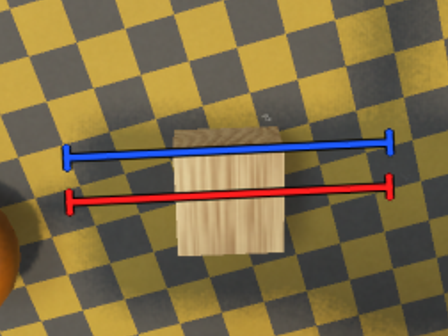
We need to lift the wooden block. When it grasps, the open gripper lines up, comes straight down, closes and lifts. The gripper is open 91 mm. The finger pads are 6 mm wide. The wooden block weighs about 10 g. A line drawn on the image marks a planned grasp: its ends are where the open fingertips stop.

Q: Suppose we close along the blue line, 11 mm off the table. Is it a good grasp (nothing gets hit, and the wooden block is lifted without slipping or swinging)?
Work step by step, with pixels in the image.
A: Open fingertips: (66, 157) and (389, 142)
Way in: clear.
The fingers overlap it by 7 mm from their tips.
Width at the pads: 29 mm
Once gripped, the pads press on it head-on.
Weight: about 10 g
Center of mass: (228, 190), 15 mm horizontally from the middle of where it's gripped
The pads can hold that.
Answer: Yes.
